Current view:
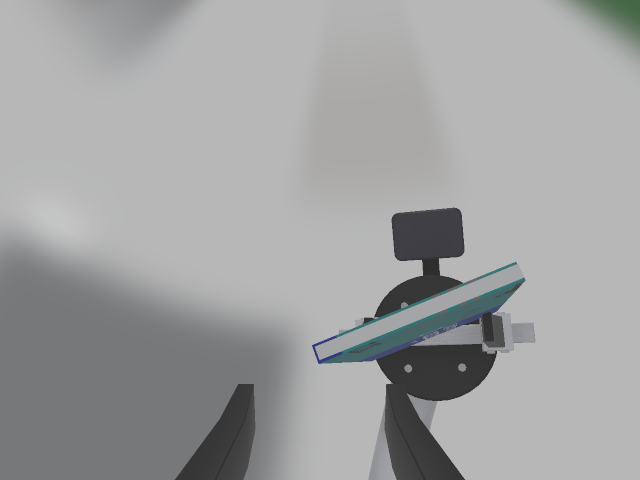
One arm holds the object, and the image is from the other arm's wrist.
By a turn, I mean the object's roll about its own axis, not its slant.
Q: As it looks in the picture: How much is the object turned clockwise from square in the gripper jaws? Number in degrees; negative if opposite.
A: -19.5
